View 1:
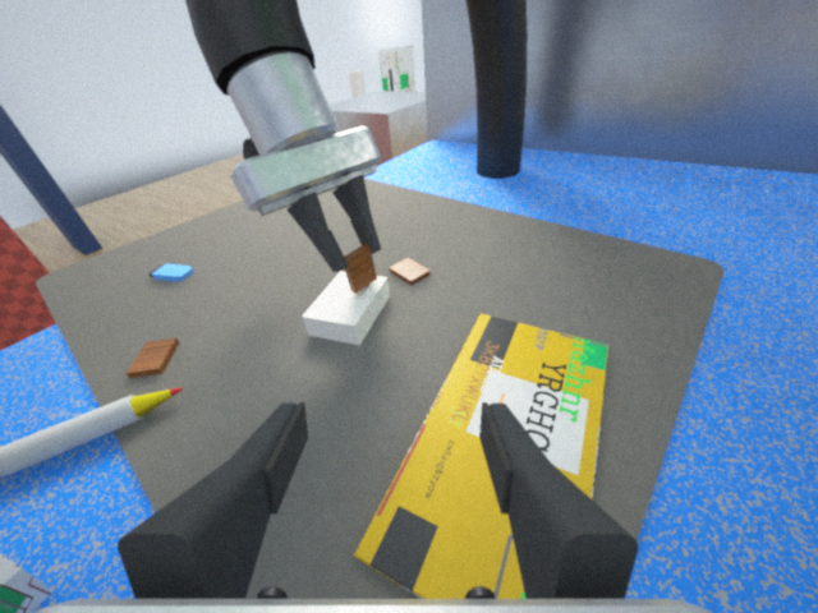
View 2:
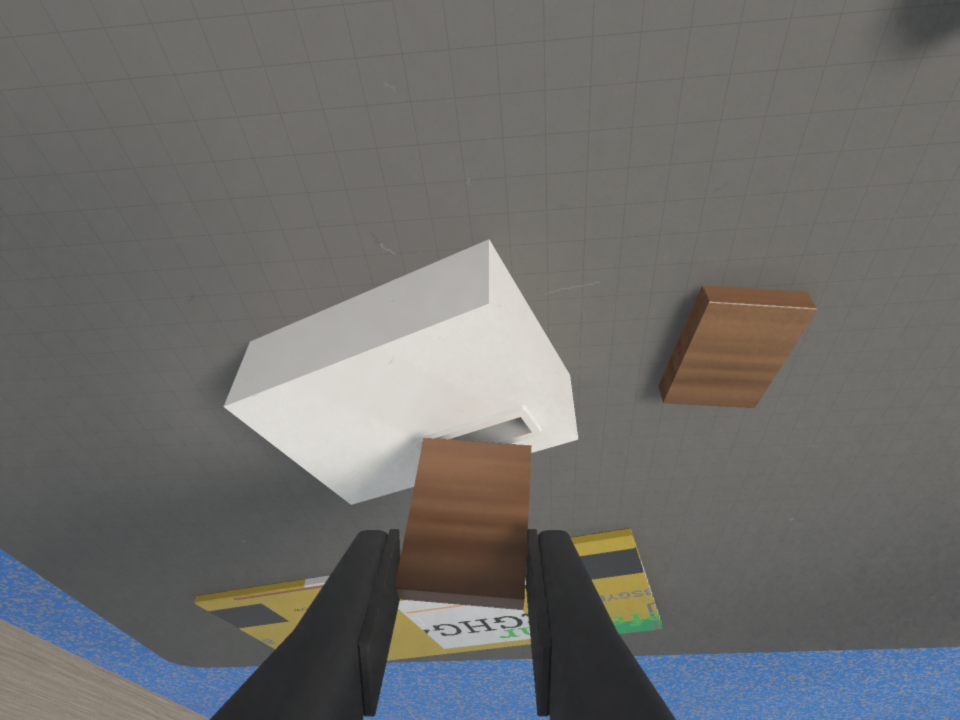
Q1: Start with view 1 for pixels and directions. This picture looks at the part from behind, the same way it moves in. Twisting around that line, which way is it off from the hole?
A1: Clockwise.

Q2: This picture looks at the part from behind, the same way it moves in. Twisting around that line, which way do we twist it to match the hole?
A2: Counterclockwise.

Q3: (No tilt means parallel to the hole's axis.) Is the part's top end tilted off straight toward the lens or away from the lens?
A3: Toward the lens, 4.9 degrees.

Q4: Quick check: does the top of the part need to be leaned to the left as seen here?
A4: No.

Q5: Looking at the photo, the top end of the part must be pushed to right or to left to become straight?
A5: right
